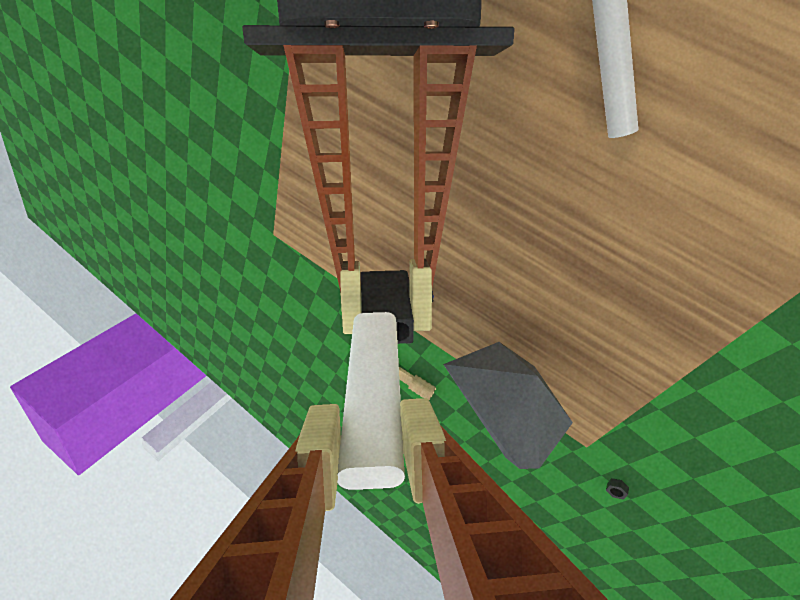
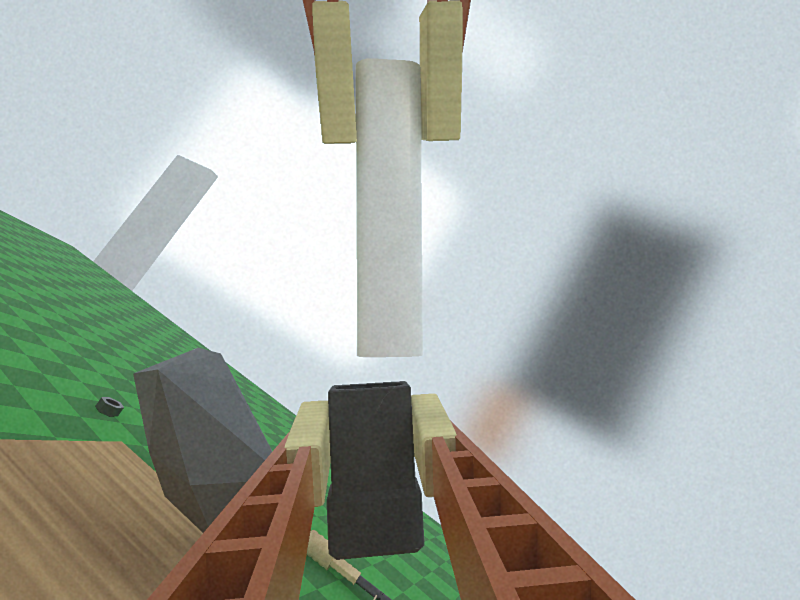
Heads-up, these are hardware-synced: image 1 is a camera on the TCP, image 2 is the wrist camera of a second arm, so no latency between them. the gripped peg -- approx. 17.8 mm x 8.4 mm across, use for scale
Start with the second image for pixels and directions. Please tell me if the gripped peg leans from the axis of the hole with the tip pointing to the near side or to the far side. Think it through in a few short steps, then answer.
If it were straight, the gripped peg would be seen about 87° from end-on
It's seen about 84° from end-on
Its rear end leans 87 - 84 = 3° to the near side, so its tip points to the far side
Final answer: Far side
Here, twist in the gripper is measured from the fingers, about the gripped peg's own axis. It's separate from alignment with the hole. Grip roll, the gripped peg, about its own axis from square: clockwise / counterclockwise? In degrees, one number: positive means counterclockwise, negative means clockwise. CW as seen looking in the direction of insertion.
2
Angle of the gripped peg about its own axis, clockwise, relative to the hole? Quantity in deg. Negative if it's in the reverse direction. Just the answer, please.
-2
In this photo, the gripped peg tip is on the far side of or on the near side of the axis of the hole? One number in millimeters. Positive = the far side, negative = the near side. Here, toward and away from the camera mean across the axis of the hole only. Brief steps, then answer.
The second image: tip at (390, 355), hole at (369, 385)
The first image: tip at (374, 321), hole at (388, 332)
Let g be the gap along the axis, d the offset away from the second image's camera, and s the offset to the right in the second image
s ≈ 6.2 mm
In the second image it looks 7.6 mm out along the axis: 0.99 g + 0.12 d = 7.6
In the first image it looks -5.2 mm out along the axis: 0.6 g + 0.8 d - 0.07 s = -5.2
Solving: g = 9.2 mm, d = -12.9 mm
Final answer: -12.9
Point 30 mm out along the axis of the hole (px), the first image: (392, 377)
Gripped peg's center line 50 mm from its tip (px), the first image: (372, 404)
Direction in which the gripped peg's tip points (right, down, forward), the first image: [-0.04, -0.48, 0.88]
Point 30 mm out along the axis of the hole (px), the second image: (364, 284)
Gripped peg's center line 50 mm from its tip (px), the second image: (389, 170)
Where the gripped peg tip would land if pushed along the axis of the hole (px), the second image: (391, 389)
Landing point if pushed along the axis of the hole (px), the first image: (374, 309)
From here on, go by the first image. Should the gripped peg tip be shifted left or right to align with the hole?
Right
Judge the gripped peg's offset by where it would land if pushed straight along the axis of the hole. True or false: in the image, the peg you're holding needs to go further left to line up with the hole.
False
